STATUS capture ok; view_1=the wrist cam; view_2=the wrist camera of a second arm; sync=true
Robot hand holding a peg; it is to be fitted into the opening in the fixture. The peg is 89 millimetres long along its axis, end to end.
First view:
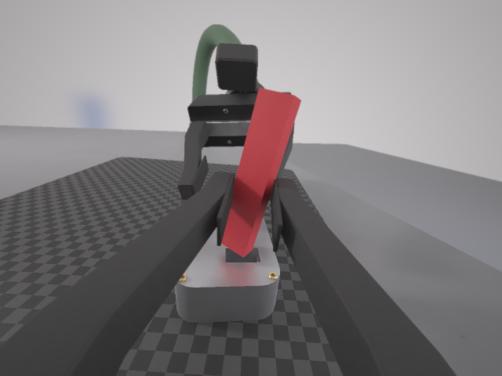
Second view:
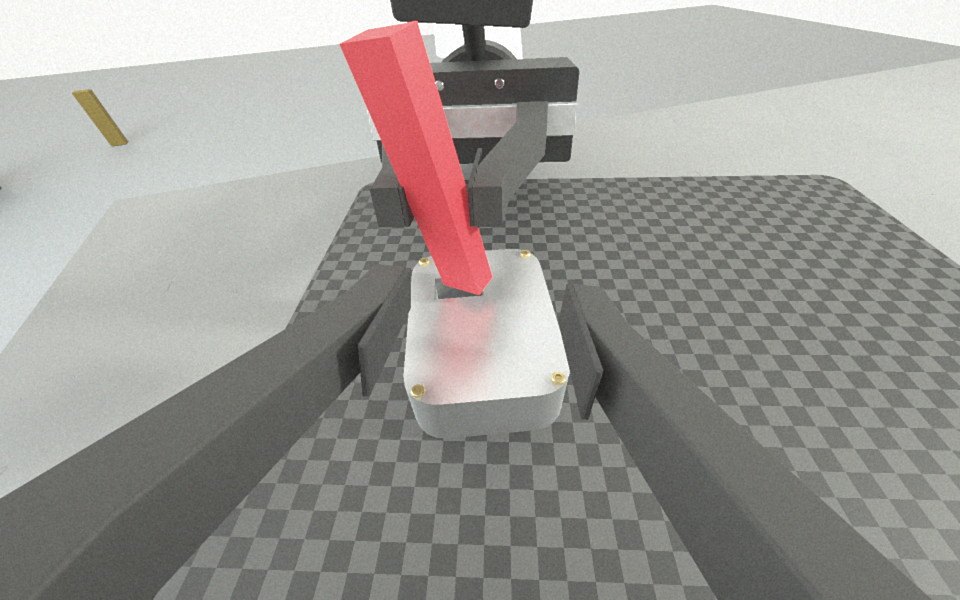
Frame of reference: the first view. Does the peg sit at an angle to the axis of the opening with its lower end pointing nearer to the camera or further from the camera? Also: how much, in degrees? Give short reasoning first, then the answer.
If it were straight, the peg would be seen about 53° from end-on
It's seen about 55° from end-on
Its rear end leans 55 - 53 = 2° further from the camera, so its lower end points nearer to the camera
Answer: 2° nearer
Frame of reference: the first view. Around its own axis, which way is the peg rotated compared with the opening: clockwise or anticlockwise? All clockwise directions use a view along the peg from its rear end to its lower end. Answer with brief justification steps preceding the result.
Across its lower end, its midline runs from [224, 238] to [248, 253]
Matched to the opening, that would run from [221, 243] to [250, 248]
So it's rolled about 36° clockwise
Answer: Clockwise
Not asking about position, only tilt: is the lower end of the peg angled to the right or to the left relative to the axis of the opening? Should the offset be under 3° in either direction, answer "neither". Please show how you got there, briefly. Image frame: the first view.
Lower end at [235, 246]
50 mm back along its center line: [258, 169]
If it were straight, that would be at [240, 167]
The difference has a component of 18.2 px to the right
At about 1.88 px/mm, that's 18.2 / 1.88 = 9.7 mm
Its rear end leans asin(9.7 / 50) = 11° that way, so its lower end points to the left
Answer: Left
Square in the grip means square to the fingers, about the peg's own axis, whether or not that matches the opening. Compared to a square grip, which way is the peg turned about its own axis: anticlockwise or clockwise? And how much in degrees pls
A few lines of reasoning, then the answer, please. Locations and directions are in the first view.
Across its lower end, its midline runs from [224, 238] to [248, 253]
Square in the fingers, that would run from [221, 242] to [250, 249]
So it's rolled about 28° clockwise
Answer: 28° clockwise
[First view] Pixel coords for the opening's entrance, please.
[242, 254]
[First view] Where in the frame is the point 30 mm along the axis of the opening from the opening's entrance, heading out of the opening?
[245, 211]
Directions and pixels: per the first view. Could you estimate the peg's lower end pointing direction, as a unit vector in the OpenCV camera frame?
[-0.26, 0.91, 0.32]
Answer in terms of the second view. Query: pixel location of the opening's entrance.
[458, 286]
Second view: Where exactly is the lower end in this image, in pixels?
[467, 280]
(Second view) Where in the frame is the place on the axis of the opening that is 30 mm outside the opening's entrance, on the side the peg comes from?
[452, 228]
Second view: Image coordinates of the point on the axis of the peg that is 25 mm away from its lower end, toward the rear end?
[450, 233]
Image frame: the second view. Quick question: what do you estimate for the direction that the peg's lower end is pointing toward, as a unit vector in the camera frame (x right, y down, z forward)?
[0.23, 0.67, 0.71]
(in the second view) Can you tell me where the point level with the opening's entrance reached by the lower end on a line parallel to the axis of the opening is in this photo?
[468, 289]
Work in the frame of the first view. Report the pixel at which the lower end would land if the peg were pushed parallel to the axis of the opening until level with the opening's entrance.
[235, 252]
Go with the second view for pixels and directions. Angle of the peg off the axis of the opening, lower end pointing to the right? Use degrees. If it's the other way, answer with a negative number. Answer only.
11
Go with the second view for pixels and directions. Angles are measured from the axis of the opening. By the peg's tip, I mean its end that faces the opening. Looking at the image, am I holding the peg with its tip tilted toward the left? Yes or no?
No
